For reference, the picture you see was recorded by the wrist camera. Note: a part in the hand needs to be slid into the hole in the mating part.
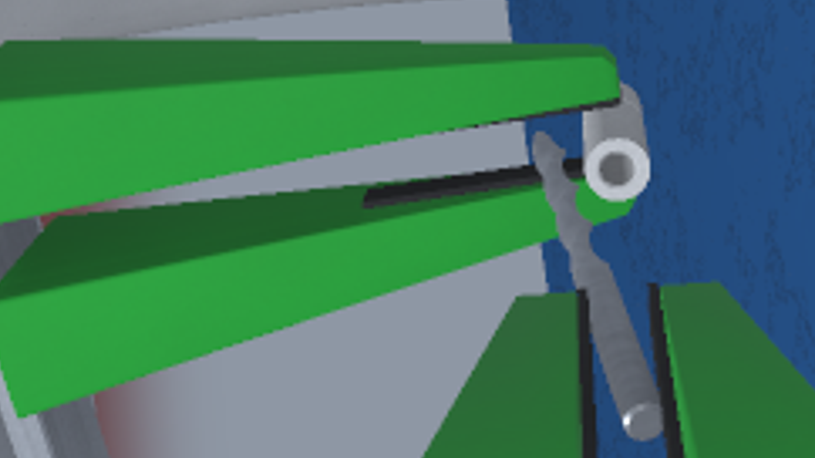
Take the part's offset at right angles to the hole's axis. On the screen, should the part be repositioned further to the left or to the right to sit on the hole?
It should be repositioned further to the right.

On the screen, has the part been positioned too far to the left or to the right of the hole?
It has been positioned too far to the left.

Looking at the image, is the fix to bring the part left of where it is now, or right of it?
The fix is to bring it right.

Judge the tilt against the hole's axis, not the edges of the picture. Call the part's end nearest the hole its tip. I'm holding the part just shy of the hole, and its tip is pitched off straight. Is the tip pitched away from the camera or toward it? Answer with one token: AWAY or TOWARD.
TOWARD

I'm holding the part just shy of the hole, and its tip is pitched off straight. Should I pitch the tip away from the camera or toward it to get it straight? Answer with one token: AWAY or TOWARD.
AWAY

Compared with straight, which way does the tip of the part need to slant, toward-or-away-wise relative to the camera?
Away from the camera

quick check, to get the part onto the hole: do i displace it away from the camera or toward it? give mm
away from the camera, 4 mm

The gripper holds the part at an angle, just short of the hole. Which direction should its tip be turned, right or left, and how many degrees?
Right, 8 degrees

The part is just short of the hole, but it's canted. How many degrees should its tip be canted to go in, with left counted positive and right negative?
-8°

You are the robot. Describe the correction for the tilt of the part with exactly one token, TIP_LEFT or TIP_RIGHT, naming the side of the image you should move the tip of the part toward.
TIP_RIGHT
